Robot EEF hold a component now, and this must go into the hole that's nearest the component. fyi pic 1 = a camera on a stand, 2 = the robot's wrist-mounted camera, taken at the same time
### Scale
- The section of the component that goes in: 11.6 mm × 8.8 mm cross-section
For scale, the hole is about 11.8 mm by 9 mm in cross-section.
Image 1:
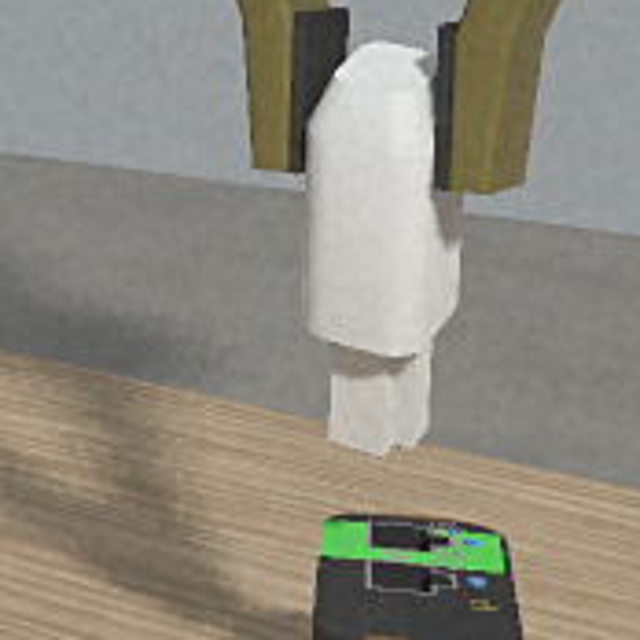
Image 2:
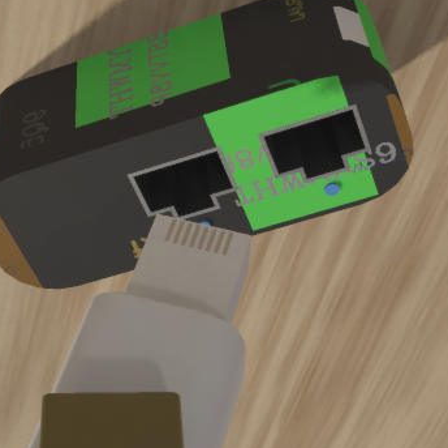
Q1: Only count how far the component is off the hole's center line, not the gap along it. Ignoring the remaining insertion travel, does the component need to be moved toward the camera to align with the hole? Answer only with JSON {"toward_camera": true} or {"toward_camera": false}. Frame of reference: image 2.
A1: {"toward_camera": false}
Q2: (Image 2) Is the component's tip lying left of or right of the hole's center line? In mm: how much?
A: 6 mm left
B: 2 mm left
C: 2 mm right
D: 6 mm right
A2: C
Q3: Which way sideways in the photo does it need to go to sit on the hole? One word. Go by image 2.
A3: left
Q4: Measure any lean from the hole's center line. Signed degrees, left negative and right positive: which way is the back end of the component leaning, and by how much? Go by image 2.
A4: -20°
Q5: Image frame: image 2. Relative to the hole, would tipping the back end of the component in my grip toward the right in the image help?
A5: Yes
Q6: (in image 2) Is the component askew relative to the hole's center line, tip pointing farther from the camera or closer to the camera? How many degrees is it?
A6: 6° closer
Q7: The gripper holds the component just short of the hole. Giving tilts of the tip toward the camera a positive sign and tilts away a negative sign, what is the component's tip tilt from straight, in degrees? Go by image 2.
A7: +6°
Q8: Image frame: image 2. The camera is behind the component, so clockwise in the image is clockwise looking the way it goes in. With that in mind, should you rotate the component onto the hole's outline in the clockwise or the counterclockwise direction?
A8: Rotate it in the counterclockwise direction.
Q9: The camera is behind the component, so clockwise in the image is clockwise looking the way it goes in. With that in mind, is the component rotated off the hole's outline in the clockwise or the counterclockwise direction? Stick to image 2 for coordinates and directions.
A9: It's rotated off in the clockwise direction.
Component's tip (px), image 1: (374, 427)
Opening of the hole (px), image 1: (401, 576)
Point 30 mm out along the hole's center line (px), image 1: (409, 316)
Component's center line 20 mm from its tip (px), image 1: (381, 276)
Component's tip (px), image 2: (203, 240)
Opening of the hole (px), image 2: (183, 182)
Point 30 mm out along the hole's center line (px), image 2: (197, 351)
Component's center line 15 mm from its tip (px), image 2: (167, 339)
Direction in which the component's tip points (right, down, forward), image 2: [0.33, -0.68, 0.66]
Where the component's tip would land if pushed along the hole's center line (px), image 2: (195, 156)
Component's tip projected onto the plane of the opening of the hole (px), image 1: (370, 567)
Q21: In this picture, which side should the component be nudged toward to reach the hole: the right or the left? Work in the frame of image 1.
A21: It should be nudged toward the right.
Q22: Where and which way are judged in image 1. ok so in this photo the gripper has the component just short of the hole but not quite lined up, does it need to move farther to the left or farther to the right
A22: farther to the right
